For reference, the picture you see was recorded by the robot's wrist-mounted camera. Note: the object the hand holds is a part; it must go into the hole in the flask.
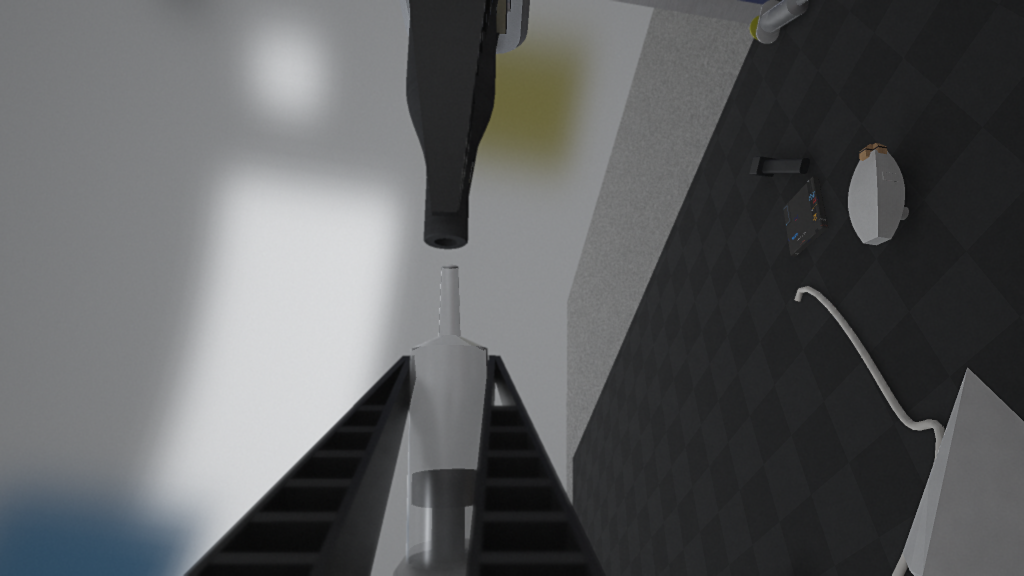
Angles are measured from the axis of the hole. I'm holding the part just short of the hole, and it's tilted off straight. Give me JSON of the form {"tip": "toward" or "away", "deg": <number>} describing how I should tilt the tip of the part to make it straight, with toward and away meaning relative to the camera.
{"tip": "away", "deg": 3}

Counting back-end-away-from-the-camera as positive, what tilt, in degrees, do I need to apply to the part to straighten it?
-3 degrees

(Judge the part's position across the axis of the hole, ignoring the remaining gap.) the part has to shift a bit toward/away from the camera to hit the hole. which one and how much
away, 7 mm

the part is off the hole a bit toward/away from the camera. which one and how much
toward, 7 mm

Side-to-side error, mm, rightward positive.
1 mm

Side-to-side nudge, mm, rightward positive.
-1 mm
